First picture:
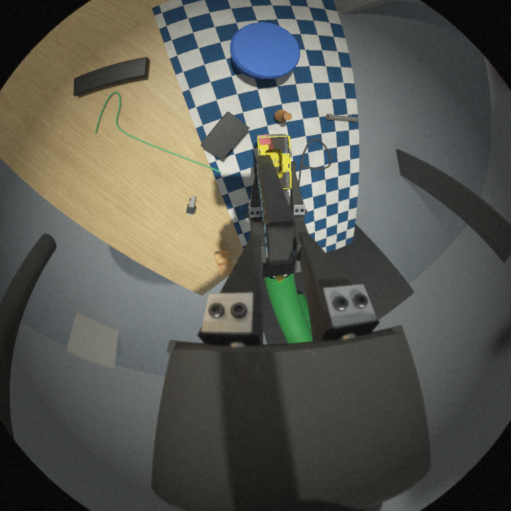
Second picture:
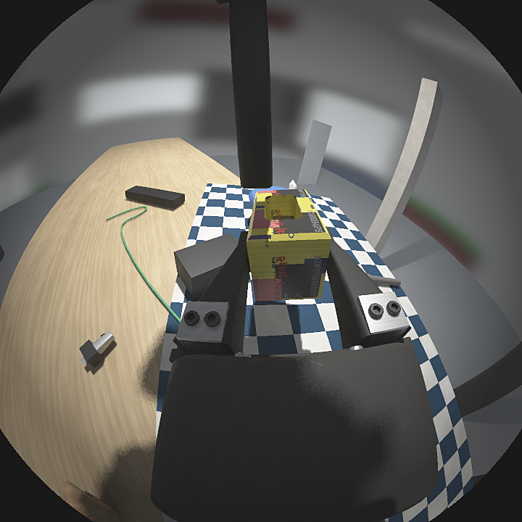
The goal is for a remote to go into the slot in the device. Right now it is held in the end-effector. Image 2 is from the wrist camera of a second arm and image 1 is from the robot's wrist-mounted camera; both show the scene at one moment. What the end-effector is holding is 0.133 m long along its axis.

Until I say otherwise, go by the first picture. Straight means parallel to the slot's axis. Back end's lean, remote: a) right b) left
a
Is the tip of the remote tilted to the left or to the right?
The tip is tilted to the left.
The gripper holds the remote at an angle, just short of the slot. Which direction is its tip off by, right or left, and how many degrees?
Left, 3 degrees
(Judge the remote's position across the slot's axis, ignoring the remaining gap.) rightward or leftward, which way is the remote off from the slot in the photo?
leftward
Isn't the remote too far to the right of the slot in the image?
No
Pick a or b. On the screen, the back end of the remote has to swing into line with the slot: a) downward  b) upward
b
